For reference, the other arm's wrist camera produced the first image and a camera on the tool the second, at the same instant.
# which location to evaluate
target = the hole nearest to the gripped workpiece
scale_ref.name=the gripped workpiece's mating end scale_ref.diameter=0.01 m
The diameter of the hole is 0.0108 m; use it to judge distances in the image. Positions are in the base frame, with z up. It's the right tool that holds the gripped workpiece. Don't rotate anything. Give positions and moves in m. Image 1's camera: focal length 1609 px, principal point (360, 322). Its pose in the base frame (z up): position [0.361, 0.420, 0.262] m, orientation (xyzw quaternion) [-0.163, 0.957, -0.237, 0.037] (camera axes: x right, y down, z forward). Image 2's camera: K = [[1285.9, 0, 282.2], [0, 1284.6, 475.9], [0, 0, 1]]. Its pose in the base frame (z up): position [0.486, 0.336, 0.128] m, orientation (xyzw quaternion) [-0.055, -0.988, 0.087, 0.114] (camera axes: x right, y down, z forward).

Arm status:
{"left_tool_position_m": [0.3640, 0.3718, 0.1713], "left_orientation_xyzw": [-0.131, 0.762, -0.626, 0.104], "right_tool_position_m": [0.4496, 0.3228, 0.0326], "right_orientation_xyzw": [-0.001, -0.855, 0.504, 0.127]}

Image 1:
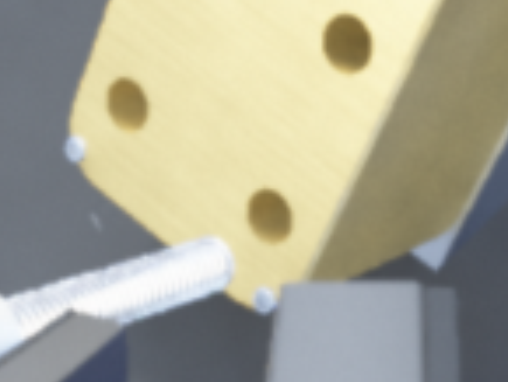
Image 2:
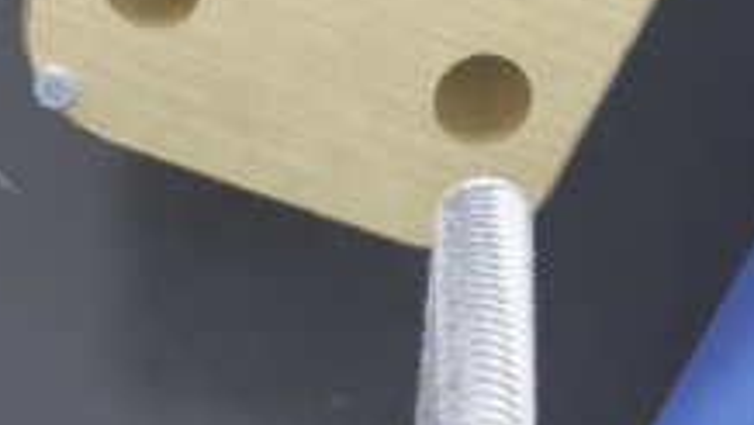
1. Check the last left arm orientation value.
[-0.131, 0.762, -0.626, 0.104]
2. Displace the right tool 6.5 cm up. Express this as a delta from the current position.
[0.0000, 0.0000, 0.0650]
